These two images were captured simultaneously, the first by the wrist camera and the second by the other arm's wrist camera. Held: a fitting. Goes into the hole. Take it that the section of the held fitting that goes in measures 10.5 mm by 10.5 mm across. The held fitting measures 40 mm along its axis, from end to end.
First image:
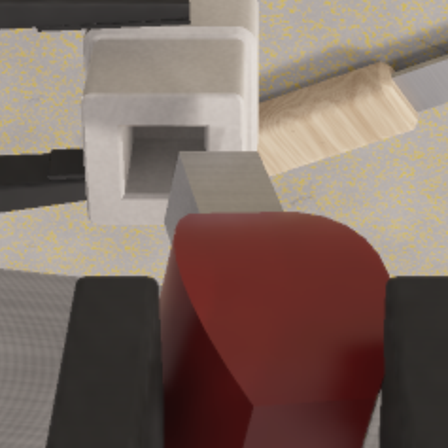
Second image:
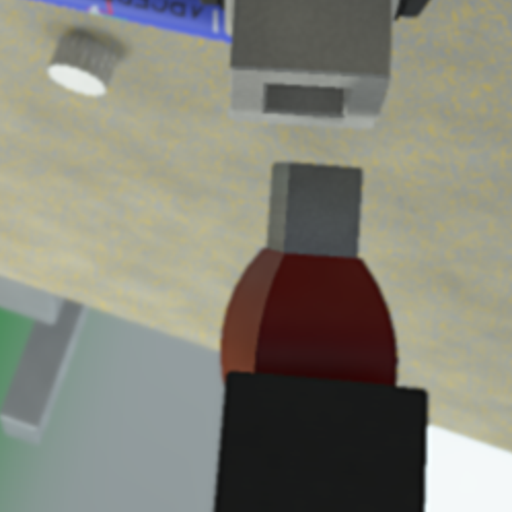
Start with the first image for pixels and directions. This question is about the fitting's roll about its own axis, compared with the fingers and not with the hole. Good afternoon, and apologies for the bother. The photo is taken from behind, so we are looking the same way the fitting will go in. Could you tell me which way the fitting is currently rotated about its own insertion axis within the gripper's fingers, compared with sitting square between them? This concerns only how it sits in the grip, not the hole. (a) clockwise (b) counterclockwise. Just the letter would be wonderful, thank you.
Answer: a
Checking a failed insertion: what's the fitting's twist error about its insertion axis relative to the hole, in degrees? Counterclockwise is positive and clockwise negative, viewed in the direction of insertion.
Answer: -12°
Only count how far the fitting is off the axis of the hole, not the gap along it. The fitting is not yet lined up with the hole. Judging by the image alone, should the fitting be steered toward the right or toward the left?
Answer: Toward the left
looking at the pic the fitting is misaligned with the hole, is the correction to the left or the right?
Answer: to the left
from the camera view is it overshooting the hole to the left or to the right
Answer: to the right
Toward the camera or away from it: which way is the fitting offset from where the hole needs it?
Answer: Toward
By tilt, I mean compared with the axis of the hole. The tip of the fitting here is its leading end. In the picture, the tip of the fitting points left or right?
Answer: left
